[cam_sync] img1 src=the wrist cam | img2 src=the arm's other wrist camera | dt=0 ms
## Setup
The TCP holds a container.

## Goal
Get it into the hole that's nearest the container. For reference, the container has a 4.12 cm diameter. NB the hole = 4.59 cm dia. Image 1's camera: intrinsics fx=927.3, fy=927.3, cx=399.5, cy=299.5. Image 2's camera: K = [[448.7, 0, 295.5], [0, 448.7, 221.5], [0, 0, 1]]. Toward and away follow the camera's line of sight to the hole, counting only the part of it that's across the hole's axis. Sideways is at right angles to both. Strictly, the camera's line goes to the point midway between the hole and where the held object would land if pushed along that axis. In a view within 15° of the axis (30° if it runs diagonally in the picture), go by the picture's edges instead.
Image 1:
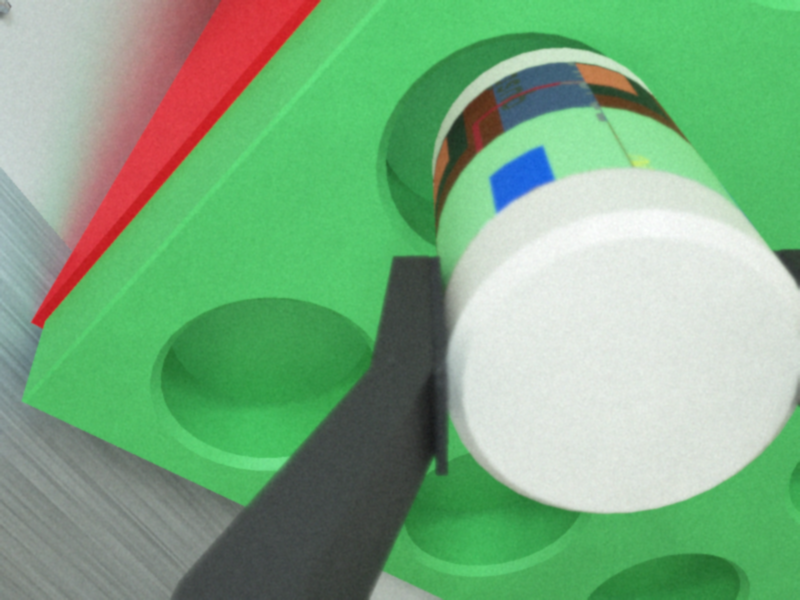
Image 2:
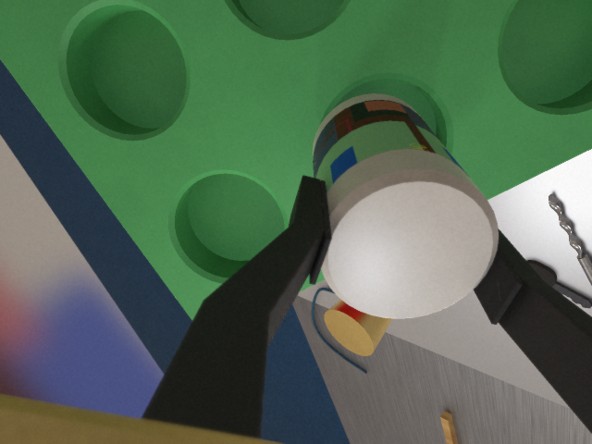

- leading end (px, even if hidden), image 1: (549, 162)
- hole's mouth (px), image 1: (512, 164)
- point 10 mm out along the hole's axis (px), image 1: (524, 193)
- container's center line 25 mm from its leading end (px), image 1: (570, 222)
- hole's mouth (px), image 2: (384, 143)
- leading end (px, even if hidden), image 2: (369, 149)
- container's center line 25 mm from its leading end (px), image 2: (379, 178)
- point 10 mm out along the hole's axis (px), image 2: (387, 148)
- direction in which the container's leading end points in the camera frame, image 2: [0.01, -0.49, 0.87]
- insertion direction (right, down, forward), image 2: [0.08, -0.33, 0.94]
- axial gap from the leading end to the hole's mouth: 5.1 mm
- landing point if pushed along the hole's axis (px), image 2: (368, 147)
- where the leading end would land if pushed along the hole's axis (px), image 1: (542, 148)
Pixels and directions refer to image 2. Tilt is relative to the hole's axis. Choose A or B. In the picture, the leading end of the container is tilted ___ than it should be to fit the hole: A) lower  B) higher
B
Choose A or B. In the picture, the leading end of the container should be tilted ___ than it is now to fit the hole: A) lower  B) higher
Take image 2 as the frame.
A
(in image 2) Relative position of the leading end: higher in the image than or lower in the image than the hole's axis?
lower
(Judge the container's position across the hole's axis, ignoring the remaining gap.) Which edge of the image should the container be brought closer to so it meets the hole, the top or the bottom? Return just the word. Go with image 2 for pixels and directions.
top
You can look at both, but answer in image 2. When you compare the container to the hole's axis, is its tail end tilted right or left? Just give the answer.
right
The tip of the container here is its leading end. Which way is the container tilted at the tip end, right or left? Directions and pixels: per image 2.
Left
